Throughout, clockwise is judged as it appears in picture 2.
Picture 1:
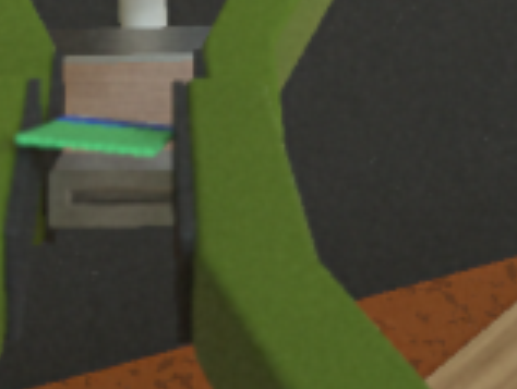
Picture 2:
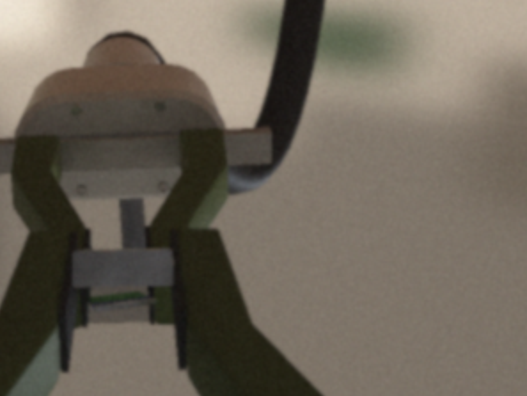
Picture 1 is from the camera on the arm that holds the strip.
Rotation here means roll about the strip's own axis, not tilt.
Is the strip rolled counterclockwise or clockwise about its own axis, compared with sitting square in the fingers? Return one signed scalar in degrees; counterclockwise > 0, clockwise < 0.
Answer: 3.9
